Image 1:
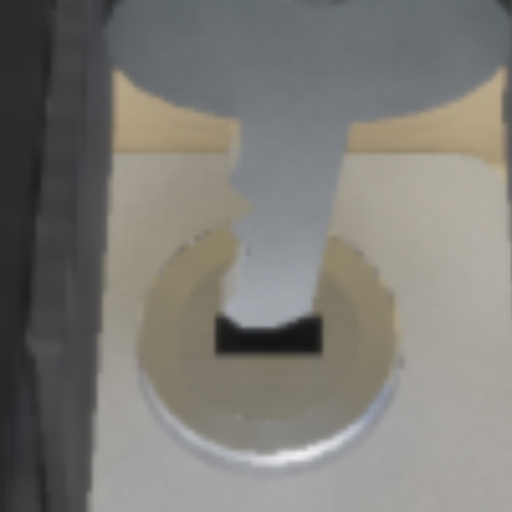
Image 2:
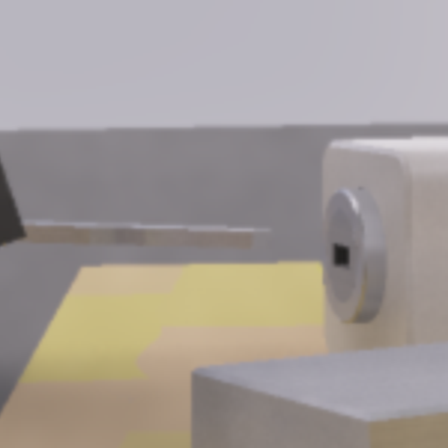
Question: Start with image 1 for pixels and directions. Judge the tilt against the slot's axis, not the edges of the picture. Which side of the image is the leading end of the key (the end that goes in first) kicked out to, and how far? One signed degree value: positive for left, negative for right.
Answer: 4°
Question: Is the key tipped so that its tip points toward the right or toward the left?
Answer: Its tip points toward the left.
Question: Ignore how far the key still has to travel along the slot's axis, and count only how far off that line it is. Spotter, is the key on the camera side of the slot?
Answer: Yes
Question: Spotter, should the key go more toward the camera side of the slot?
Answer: No
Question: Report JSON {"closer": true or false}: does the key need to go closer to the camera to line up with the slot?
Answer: {"closer": false}
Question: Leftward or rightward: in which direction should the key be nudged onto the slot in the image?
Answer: Rightward
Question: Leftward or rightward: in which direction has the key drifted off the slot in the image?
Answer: Leftward
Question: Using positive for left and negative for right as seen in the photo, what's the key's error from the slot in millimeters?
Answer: +0.7 mm
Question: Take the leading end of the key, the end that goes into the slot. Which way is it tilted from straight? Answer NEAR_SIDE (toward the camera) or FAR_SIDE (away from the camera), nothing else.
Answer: FAR_SIDE
